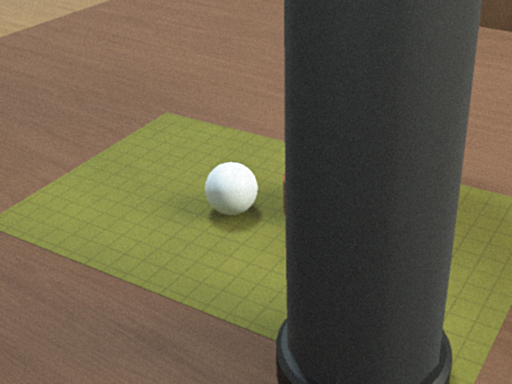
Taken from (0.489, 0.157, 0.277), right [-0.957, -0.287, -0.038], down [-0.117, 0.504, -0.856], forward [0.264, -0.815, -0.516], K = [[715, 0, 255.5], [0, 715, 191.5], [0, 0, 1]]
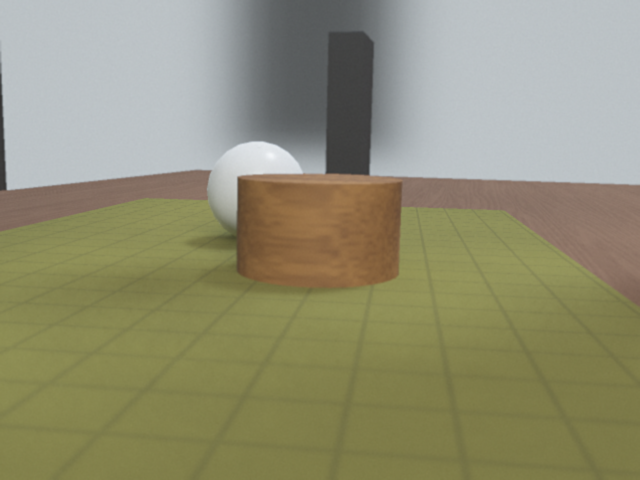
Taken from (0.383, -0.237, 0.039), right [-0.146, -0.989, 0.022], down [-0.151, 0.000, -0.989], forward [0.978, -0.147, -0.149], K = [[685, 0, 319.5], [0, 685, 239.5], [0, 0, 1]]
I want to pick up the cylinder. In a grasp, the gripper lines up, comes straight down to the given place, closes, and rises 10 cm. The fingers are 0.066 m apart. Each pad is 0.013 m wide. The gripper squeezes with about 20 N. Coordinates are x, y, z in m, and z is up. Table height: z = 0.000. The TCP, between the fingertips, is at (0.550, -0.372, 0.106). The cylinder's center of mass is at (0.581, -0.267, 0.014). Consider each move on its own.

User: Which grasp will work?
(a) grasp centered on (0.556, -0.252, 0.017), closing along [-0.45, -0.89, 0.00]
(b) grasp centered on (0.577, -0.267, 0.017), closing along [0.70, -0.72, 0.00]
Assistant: (b)
